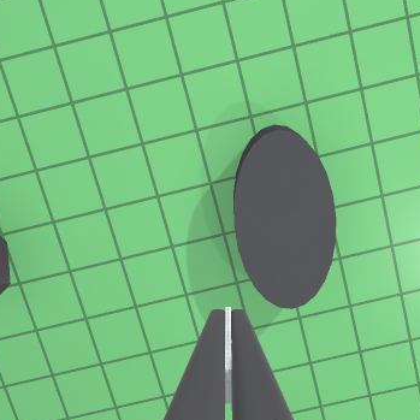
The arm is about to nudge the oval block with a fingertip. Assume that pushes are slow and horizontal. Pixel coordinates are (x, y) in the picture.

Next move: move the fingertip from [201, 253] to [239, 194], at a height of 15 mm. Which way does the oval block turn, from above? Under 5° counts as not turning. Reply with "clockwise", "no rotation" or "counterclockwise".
clockwise
